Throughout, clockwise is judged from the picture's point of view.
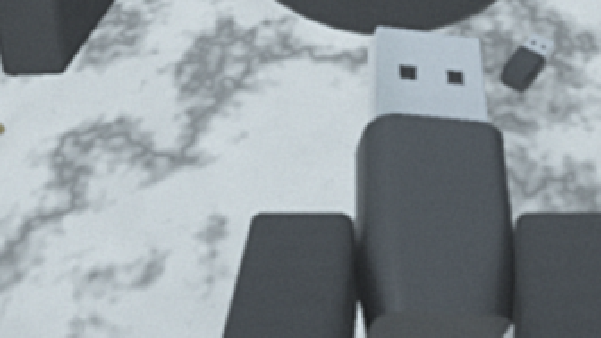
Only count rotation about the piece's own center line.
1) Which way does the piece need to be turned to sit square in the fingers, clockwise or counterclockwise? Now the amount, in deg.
15.5° counterclockwise

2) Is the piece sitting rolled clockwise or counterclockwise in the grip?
clockwise
